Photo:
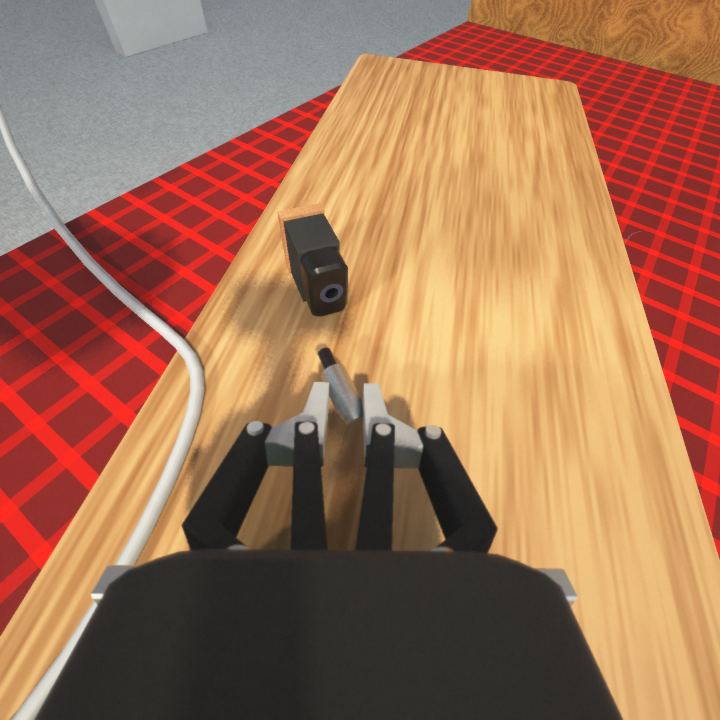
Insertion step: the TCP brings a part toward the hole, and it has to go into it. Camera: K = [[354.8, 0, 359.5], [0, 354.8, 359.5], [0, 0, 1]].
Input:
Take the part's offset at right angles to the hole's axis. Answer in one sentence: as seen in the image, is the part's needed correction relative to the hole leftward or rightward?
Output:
Its needed correction is rightward.

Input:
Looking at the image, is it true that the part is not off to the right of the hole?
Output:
Yes
